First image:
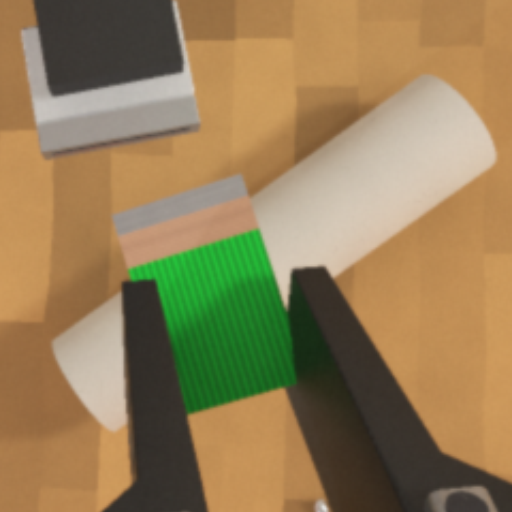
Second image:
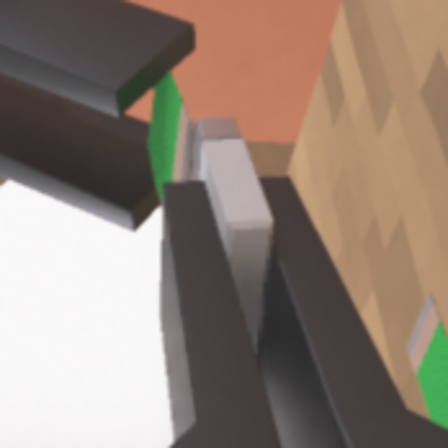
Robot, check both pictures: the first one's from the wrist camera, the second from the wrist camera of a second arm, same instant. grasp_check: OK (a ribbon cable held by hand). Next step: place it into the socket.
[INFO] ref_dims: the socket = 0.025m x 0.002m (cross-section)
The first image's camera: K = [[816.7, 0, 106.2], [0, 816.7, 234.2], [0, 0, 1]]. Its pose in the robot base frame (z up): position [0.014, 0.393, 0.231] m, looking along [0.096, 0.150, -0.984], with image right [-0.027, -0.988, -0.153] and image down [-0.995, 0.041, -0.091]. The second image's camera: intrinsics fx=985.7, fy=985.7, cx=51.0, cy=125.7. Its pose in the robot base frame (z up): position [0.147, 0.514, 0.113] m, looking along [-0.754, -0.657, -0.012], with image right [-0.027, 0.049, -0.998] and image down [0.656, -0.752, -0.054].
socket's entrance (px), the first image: (121, 141)
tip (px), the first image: (176, 194)
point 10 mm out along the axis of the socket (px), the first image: (130, 195)
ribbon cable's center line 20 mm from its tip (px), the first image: (210, 304)
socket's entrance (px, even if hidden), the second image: (209, 200)
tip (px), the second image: (186, 195)
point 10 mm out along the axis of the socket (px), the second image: (198, 161)
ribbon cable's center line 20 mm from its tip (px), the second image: (166, 140)
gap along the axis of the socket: 11.7 mm
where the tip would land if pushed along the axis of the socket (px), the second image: (198, 242)
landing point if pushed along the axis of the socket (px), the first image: (163, 131)
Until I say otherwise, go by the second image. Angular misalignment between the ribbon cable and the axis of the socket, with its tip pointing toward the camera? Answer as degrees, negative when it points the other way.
6
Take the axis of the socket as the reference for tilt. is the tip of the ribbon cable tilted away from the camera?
no
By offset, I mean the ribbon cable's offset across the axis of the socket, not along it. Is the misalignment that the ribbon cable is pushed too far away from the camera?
Yes
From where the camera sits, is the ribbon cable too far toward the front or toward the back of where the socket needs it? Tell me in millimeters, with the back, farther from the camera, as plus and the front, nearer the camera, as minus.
+7.2 mm
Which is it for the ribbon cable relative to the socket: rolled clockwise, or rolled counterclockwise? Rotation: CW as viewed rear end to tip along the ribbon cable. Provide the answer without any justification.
counterclockwise
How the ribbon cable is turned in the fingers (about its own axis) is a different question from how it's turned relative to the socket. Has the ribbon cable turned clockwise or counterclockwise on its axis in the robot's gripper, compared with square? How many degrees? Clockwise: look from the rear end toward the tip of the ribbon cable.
12° counterclockwise
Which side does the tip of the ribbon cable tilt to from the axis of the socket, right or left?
right
